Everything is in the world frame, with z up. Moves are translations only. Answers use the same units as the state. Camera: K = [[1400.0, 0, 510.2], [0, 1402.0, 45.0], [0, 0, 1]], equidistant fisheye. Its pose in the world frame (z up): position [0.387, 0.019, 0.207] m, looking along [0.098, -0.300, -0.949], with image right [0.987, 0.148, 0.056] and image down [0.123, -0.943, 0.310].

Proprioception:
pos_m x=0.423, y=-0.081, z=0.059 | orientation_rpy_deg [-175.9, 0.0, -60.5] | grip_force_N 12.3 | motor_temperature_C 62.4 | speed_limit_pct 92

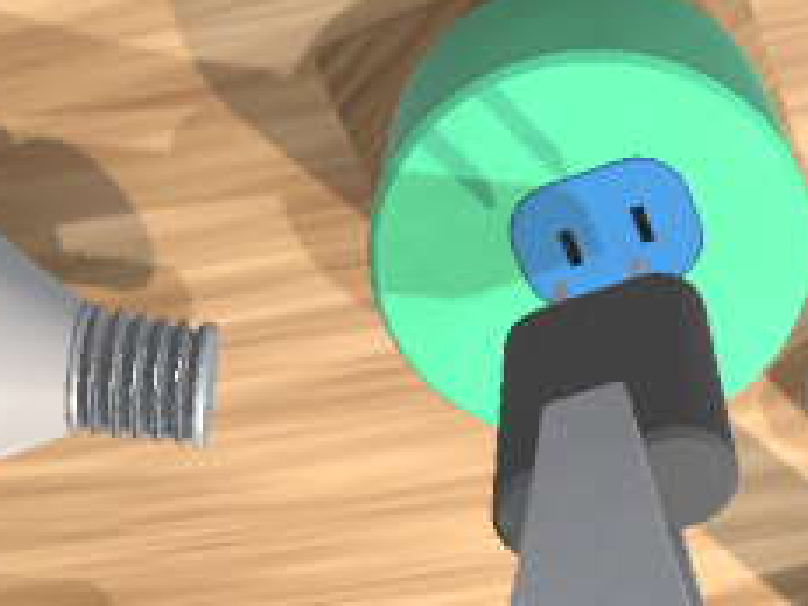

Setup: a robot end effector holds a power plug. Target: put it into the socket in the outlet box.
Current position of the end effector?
x=0.423, y=-0.081, z=0.059
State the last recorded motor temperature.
62.4 C
